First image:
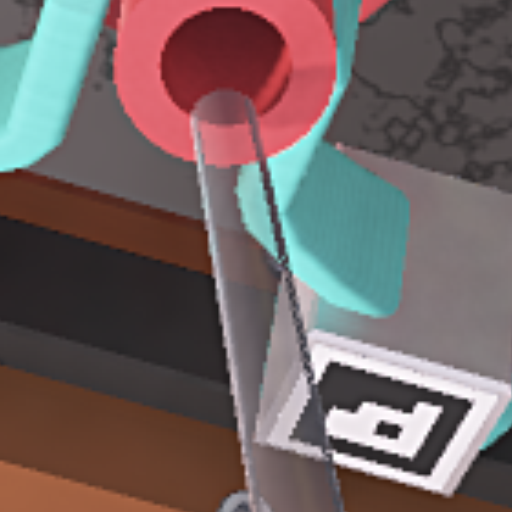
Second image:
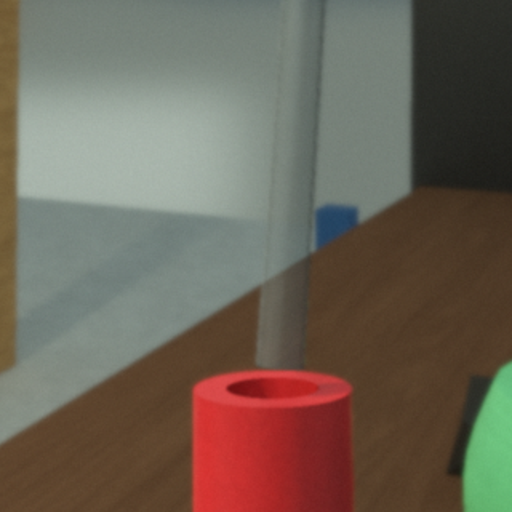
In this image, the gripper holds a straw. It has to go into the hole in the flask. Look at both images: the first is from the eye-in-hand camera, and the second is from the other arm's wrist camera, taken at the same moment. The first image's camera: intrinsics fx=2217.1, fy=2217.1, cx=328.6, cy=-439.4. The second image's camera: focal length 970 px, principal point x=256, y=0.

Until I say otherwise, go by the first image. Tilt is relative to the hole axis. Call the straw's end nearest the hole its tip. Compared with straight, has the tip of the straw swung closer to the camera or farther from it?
farther
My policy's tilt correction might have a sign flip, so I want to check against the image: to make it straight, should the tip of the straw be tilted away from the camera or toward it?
The tip should be tilted toward the camera.
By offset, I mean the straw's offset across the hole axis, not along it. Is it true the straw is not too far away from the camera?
No
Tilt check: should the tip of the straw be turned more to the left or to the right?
right
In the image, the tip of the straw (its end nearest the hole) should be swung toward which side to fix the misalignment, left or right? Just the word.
right
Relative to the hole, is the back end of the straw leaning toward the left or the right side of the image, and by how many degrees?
Toward the right side, 6 degrees
